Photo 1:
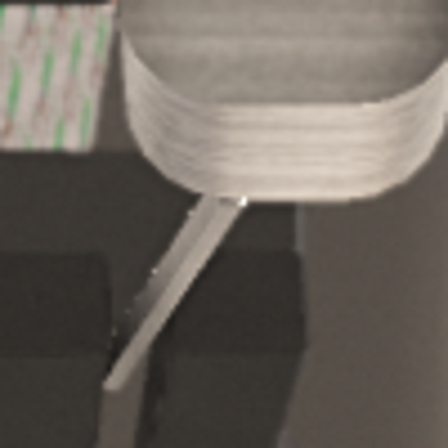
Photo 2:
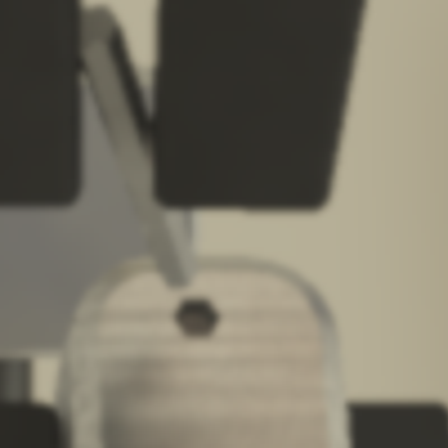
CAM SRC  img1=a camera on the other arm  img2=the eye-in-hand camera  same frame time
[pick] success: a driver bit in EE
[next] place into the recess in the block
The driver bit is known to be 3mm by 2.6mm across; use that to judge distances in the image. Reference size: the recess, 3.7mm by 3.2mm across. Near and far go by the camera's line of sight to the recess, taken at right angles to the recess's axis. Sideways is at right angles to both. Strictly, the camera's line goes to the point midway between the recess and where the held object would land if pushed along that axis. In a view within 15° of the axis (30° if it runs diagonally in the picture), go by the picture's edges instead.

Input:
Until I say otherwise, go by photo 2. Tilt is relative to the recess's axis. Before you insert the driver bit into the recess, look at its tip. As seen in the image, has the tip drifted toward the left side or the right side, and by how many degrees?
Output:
The right side, 13 degrees

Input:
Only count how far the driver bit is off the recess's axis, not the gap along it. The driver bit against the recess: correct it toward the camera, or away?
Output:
away

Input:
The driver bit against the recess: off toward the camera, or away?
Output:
toward the camera

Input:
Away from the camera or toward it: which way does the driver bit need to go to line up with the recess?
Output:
away

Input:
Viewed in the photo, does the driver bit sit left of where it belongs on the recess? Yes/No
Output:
Yes
